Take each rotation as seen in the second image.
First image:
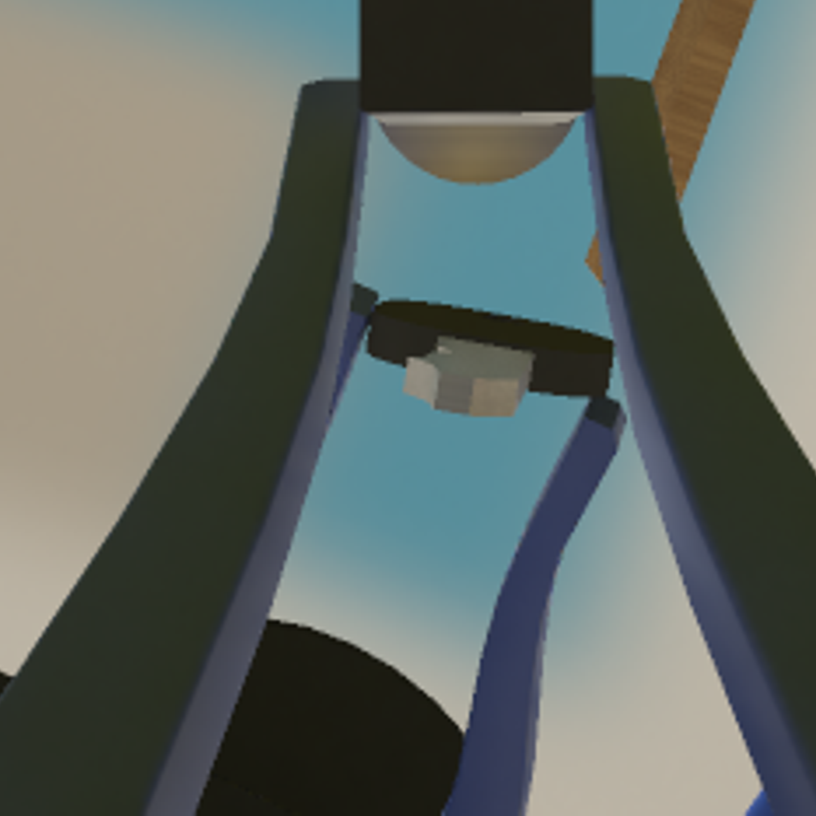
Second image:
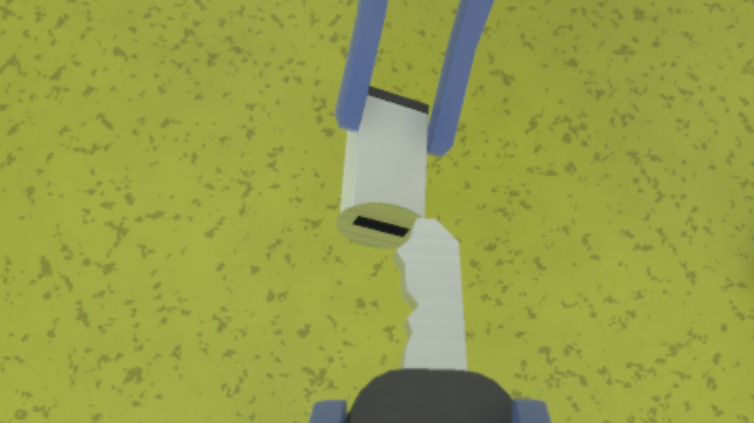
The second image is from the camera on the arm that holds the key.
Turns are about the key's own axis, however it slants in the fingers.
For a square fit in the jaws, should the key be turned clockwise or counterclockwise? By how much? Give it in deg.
14 degrees counterclockwise
